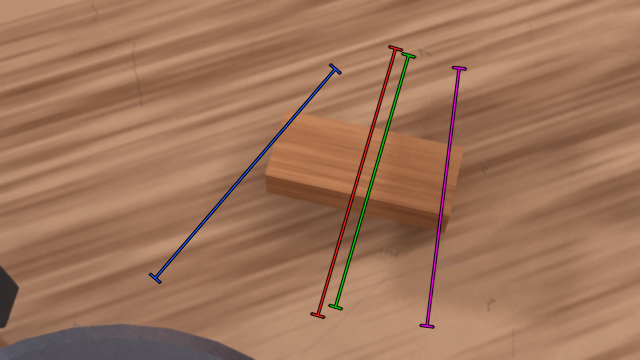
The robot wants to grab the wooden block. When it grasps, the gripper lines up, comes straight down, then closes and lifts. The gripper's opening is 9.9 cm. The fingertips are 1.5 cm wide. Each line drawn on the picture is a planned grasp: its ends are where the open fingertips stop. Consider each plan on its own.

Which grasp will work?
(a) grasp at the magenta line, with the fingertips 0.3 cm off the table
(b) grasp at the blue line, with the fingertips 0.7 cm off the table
(a)

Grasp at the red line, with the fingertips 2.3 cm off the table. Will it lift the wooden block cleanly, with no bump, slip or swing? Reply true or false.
false
